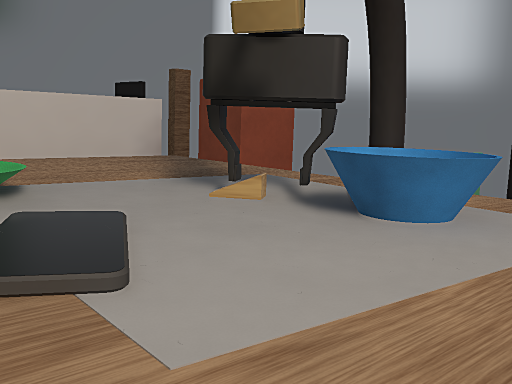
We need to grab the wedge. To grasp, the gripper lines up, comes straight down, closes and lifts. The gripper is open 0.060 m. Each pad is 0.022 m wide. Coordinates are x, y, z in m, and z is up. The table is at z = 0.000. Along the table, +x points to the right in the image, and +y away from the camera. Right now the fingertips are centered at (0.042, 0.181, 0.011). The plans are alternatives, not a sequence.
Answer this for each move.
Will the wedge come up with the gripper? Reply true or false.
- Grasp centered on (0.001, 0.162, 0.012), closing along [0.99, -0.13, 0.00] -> false
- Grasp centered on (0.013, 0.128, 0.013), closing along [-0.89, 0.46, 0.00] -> false
